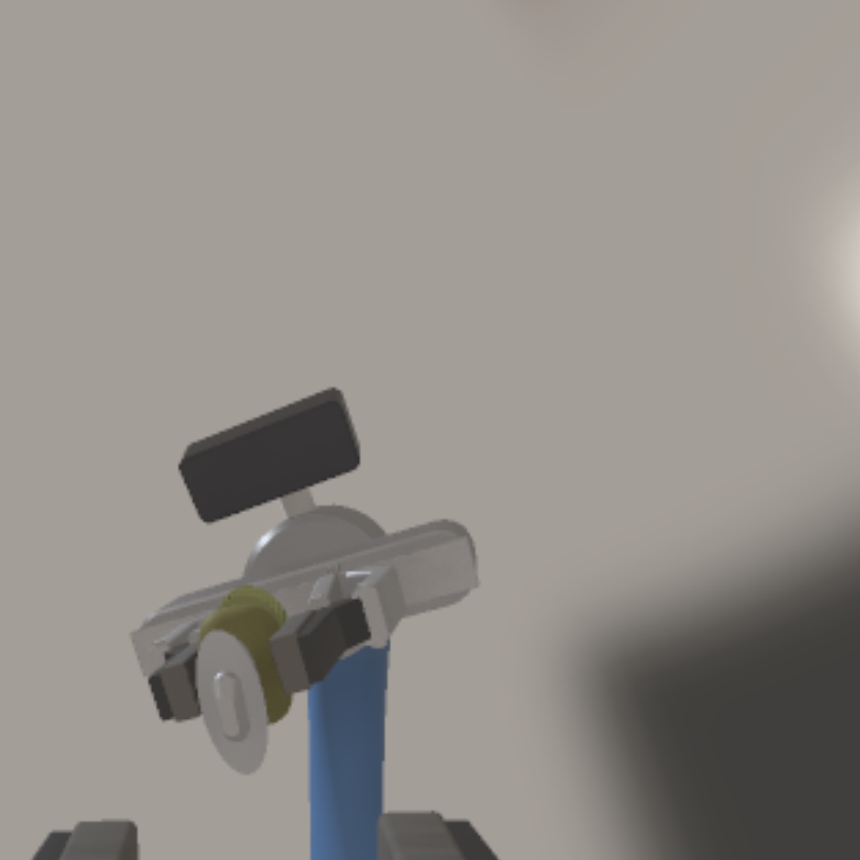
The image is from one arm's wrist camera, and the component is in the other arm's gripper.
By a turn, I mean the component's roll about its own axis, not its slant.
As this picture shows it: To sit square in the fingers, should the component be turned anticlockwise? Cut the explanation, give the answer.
Yes
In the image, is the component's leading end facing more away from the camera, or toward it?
Toward
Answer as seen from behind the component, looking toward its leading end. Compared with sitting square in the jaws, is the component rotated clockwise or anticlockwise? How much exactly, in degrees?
Anticlockwise, 8°
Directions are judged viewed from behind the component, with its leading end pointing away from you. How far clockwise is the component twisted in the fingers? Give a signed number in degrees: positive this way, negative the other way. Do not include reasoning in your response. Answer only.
-8
